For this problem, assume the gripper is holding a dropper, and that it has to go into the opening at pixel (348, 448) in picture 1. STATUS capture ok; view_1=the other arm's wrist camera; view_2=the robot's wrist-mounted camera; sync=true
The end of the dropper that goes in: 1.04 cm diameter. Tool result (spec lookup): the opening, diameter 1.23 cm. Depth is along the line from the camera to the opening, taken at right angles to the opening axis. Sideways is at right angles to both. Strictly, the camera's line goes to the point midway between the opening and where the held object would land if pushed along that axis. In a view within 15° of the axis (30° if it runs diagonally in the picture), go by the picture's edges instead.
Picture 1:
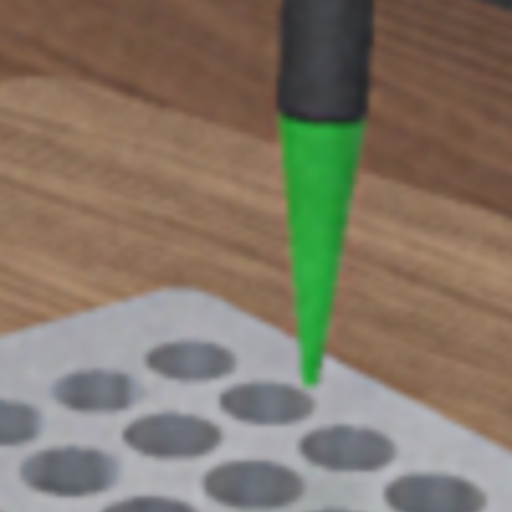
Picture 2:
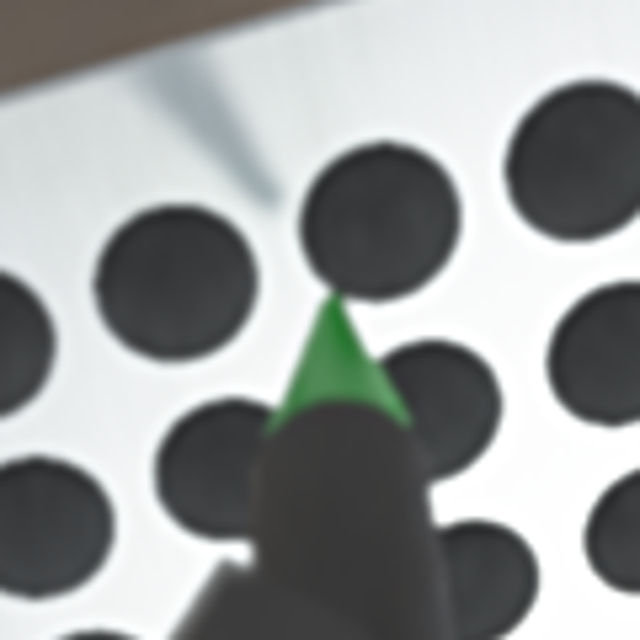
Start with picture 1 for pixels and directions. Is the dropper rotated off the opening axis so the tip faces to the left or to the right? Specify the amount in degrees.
Right, 1 deg
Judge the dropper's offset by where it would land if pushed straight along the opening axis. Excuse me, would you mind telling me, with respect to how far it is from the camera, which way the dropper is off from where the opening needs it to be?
Too far from the camera
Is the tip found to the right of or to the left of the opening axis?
Left
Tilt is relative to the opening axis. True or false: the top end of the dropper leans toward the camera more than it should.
False
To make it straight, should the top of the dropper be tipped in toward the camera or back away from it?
It should be tipped 9 degrees in toward the camera.
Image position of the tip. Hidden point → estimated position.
(309, 385)
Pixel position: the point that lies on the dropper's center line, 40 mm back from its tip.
(325, 55)
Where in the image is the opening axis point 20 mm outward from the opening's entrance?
(358, 299)
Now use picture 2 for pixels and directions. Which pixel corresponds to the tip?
(331, 308)
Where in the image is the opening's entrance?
(380, 224)
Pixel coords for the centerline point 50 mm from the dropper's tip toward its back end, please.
(347, 597)
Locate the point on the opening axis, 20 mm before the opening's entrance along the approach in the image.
(432, 328)
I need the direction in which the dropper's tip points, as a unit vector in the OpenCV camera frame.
[-0.01, -0.51, 0.86]
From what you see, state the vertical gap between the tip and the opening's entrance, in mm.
7.2 mm
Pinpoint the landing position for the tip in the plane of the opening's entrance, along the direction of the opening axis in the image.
(316, 271)
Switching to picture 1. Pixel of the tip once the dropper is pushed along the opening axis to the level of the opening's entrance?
(307, 436)
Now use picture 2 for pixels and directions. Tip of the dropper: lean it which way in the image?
Left
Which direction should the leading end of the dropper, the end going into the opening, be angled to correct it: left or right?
left
